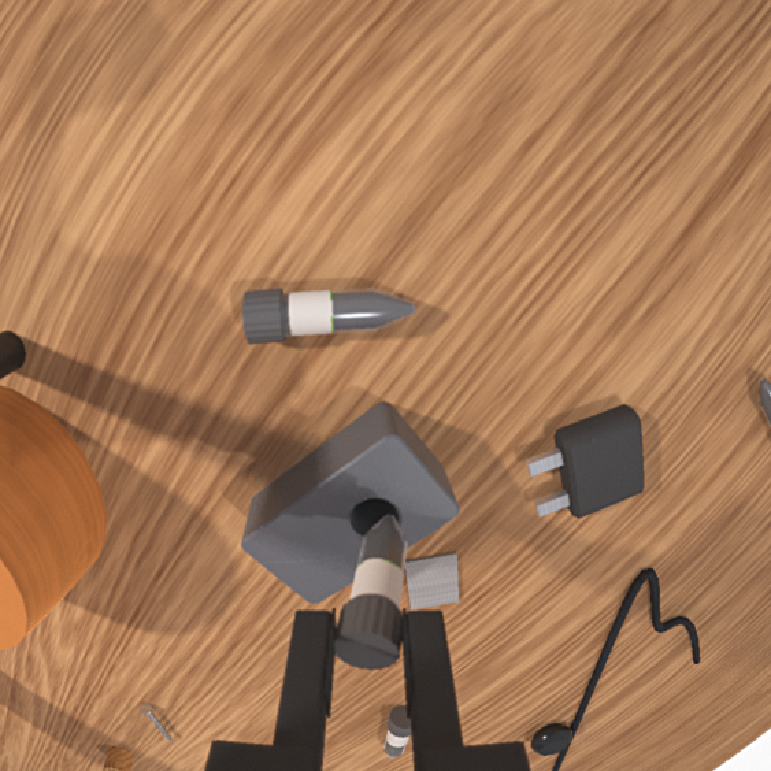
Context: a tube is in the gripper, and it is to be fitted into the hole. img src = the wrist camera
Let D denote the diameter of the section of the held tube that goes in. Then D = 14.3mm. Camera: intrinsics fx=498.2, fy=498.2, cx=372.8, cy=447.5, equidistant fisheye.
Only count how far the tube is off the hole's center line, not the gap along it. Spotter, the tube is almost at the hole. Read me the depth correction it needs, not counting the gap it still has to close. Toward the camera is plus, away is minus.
-3.6 mm
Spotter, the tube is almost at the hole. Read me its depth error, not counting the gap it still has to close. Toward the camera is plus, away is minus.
+3.6 mm
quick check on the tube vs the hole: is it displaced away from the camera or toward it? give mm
toward the camera, 3.6 mm
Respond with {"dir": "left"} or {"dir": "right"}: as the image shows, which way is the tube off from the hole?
{"dir": "right"}
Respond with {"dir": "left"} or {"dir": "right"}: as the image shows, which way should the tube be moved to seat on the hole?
{"dir": "left"}
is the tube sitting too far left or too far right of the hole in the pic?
too far right
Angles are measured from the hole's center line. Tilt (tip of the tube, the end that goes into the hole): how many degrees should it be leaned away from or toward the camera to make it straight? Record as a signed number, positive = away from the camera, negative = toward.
2°
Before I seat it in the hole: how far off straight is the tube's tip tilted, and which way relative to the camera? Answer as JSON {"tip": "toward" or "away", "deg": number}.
{"tip": "toward", "deg": 2}
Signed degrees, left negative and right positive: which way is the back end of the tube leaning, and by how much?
-13°
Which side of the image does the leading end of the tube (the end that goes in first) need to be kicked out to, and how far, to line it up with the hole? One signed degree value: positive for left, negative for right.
13°
